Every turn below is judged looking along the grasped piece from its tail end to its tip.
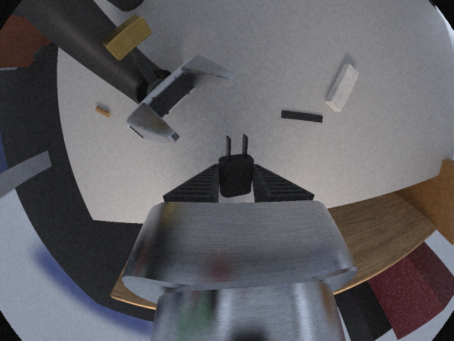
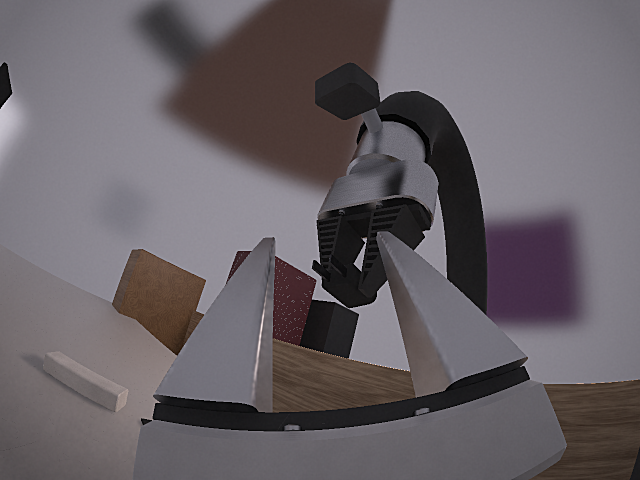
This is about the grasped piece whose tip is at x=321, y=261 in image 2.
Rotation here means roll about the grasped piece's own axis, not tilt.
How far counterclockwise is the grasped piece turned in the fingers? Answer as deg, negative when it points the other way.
-16

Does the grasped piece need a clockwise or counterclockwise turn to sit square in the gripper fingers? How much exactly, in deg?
counterclockwise, 16°

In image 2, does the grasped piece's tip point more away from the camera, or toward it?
toward
